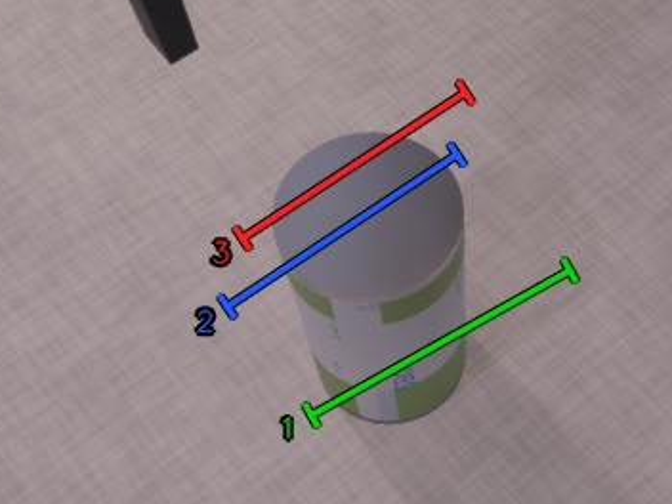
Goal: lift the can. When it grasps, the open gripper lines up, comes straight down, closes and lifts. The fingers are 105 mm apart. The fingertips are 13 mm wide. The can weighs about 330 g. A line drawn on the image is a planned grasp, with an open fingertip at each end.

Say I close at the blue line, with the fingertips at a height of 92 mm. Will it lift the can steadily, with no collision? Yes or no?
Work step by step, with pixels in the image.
Open fingertips: (227, 306) and (456, 154)
Way in: clear.
The fingers overlap it by 30 mm from their tips.
Width at the pads: 62 mm
Once gripped, the pads press on it about 15° from head-on.
Weight: about 330 g
Center of mass: (381, 292), 16 mm horizontally from the middle of where it's gripped
The pads can hold that.
Answer: Yes
